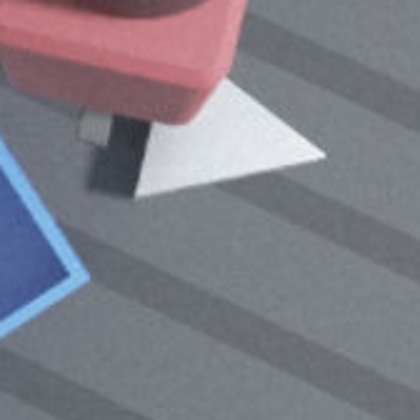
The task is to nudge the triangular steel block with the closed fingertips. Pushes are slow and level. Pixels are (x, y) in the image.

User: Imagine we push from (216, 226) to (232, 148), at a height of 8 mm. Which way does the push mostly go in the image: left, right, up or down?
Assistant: up

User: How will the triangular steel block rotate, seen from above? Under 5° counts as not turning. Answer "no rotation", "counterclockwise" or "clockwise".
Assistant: counterclockwise
